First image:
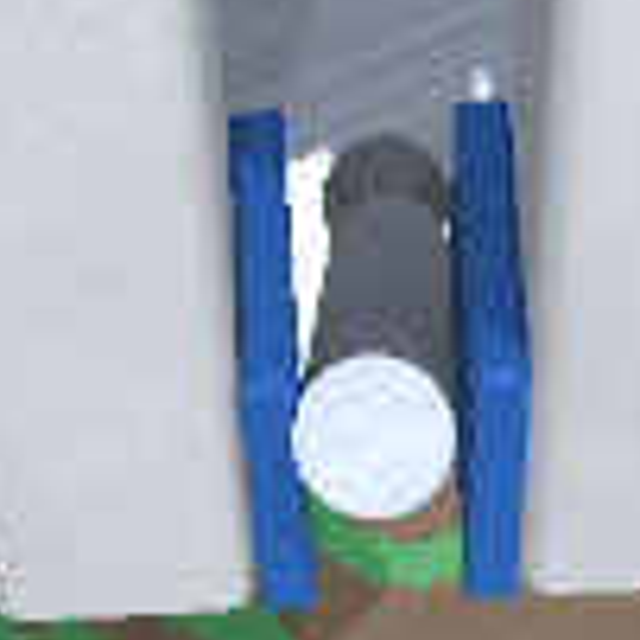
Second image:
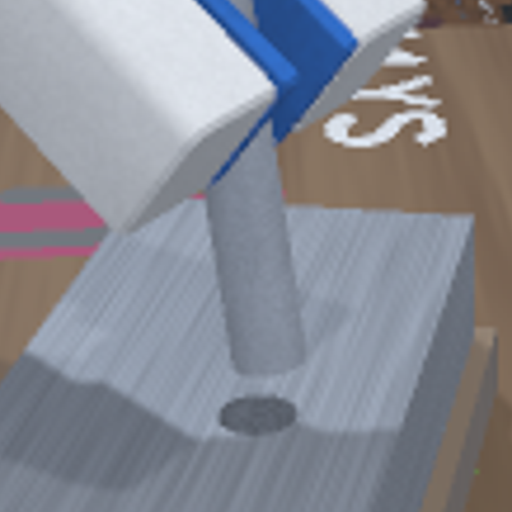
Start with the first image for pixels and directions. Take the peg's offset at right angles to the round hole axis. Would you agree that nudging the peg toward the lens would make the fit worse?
No
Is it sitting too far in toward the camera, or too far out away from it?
Too far out away from it
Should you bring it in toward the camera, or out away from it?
In toward the camera
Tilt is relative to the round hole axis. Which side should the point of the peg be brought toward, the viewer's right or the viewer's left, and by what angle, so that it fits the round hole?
The viewer's left, 2.1°
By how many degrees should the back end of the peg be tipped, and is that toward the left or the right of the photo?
2.1°, toward the right.
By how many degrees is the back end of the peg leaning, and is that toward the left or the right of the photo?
2.1°, toward the left.
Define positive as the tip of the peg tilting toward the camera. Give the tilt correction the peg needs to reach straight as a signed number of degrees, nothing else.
7.1
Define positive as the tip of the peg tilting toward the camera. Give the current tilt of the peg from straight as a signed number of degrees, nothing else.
-7.1
